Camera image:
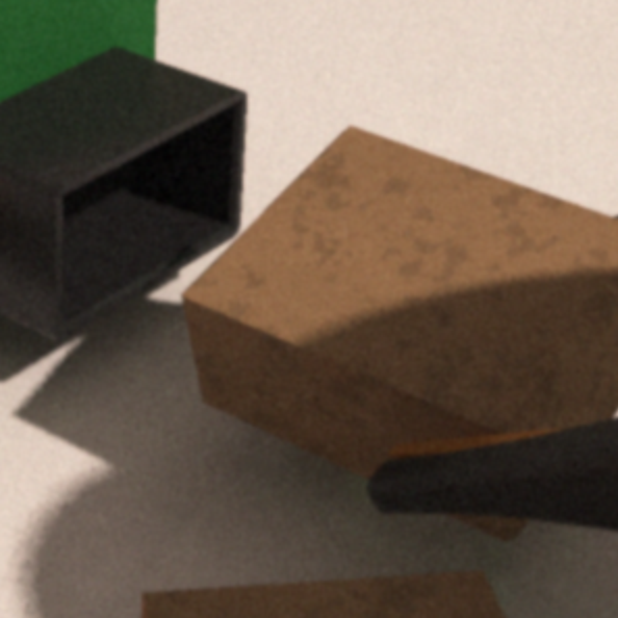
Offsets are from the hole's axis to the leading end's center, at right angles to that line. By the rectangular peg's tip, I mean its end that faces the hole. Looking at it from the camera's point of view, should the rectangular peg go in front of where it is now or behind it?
behind
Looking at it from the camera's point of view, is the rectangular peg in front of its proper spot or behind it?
front
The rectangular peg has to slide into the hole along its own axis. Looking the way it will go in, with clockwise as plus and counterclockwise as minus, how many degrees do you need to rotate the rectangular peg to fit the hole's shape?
+16.5°
